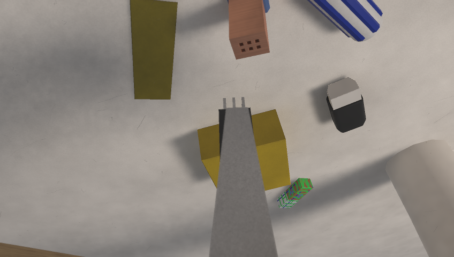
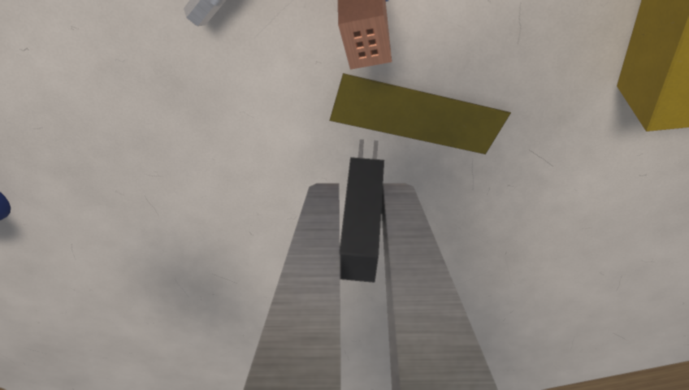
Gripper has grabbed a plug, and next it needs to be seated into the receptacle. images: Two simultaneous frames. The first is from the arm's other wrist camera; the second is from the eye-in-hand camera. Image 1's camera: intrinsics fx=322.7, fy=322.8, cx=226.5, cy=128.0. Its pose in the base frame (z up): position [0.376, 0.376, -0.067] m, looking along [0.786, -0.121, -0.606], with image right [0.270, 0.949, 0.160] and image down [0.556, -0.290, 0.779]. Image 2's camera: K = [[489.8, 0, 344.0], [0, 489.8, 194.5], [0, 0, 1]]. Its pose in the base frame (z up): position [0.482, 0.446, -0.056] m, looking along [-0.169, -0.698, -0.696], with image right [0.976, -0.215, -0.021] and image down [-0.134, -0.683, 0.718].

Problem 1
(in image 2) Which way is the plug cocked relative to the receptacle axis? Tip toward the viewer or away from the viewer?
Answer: away
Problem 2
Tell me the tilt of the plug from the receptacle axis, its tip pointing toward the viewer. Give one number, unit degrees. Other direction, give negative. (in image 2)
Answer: -3
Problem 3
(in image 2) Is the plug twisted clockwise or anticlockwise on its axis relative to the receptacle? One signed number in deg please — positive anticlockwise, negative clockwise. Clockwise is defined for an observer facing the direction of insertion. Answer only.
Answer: -13
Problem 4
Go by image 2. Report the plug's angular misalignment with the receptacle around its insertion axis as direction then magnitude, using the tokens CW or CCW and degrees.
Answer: CW 13
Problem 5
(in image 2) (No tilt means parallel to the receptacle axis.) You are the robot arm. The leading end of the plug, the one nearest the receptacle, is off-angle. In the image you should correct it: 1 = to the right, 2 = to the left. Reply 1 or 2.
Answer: 2
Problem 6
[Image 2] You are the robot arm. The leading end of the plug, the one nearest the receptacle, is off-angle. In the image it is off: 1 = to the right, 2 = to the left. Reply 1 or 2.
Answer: 1
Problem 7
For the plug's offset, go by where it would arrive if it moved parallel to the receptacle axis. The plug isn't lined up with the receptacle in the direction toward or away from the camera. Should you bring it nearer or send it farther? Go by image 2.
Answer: Nearer
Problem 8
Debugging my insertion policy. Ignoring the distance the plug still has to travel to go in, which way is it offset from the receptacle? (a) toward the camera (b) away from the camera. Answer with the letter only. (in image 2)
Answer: b
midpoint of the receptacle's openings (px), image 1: (249, 46)
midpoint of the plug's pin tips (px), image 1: (233, 101)
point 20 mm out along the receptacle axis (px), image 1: (252, 79)
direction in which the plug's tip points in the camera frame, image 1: [-0.04, -0.75, 0.66]
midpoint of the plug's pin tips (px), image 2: (368, 150)
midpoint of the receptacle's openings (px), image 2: (366, 43)
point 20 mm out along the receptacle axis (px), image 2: (369, 94)
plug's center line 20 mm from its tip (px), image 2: (362, 216)
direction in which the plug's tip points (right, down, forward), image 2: [0.09, -0.79, 0.60]
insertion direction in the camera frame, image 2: [-0.01, -0.82, 0.57]
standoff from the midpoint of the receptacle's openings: 32 mm
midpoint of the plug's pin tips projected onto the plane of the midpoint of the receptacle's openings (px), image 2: (363, 65)
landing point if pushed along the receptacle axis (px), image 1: (232, 46)
